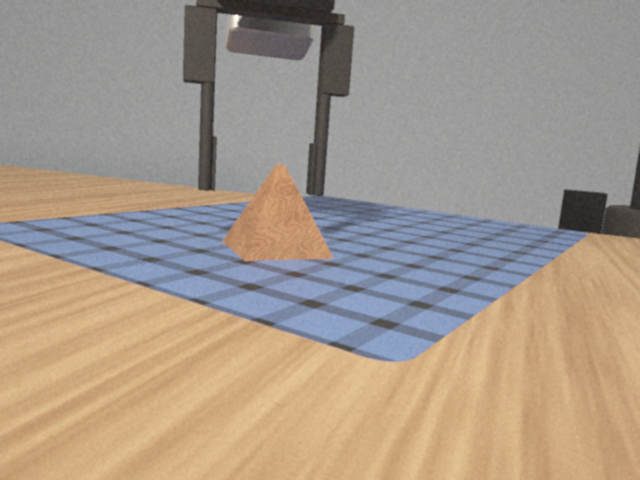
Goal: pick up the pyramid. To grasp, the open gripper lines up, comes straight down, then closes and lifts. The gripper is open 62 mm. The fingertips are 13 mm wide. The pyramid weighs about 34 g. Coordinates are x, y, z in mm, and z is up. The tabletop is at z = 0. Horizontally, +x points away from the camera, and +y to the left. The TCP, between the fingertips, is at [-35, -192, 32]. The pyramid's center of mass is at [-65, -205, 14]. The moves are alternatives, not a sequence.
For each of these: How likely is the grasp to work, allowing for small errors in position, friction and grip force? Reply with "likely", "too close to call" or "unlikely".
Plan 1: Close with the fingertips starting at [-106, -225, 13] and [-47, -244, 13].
unlikely
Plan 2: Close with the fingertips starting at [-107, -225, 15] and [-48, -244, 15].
unlikely
